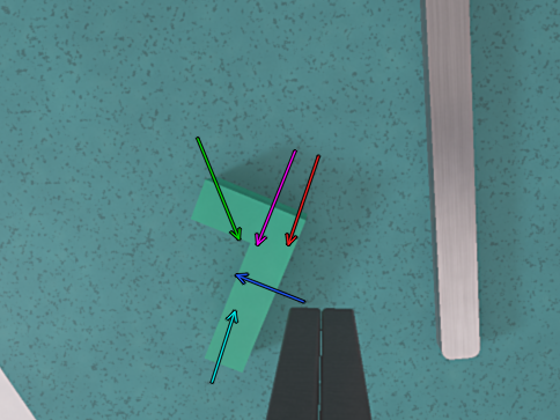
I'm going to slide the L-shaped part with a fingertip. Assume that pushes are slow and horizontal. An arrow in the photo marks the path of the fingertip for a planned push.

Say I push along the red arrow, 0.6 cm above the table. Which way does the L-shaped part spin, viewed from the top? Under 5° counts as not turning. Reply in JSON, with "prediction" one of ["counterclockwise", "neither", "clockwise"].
{"prediction": "clockwise"}
